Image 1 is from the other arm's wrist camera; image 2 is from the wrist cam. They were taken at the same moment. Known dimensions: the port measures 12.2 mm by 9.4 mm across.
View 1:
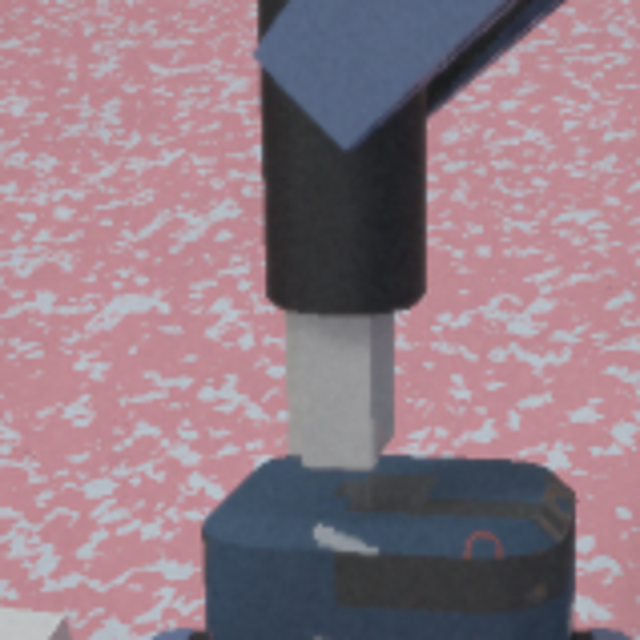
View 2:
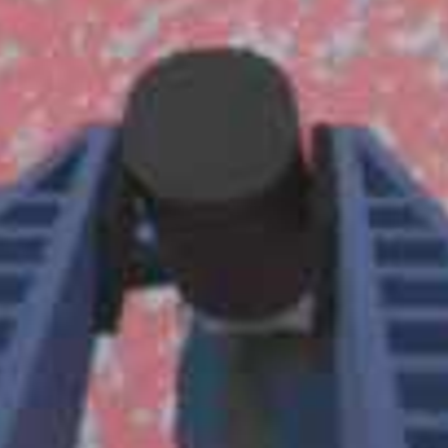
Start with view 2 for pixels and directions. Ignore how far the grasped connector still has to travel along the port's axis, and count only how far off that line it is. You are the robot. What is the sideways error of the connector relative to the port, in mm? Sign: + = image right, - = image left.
-3.0 mm
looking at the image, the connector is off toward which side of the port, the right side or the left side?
the left side
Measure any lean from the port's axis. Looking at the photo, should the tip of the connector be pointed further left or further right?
It should be pointed further left.
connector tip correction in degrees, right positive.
-3
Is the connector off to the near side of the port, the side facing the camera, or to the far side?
far
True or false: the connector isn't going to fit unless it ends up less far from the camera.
True
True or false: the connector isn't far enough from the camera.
False
